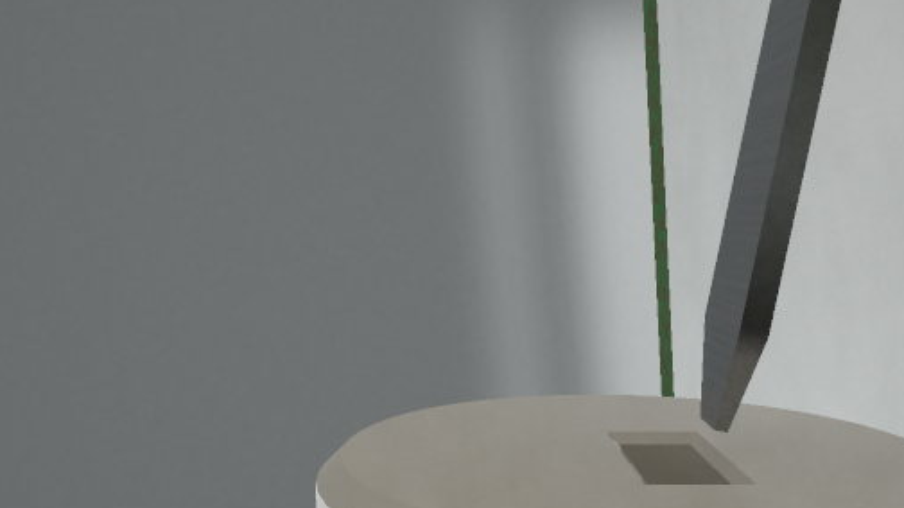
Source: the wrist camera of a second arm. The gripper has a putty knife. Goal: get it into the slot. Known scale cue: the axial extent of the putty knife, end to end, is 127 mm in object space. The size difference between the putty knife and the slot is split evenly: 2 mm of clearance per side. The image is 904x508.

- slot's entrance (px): (673, 455)
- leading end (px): (713, 424)
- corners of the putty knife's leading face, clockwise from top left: (700, 417), (713, 419), (727, 432), (713, 430)
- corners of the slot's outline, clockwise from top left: (618, 433), (689, 433), (740, 481), (653, 481)
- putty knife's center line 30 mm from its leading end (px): (793, 45)
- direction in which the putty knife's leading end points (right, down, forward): [-0.18, 0.98, 0.08]
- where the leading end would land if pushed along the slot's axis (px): (712, 449)
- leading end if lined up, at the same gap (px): (673, 429)
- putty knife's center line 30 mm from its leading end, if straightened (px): (720, 39)

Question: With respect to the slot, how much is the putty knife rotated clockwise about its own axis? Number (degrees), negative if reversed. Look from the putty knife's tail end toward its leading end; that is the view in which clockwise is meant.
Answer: 1

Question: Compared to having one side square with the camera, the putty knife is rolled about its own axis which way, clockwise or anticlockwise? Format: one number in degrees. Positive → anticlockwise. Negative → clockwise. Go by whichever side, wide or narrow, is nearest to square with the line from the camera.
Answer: 15

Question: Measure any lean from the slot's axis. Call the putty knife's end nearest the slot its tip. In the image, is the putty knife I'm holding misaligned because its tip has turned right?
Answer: No

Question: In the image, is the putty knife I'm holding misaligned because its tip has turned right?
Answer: No
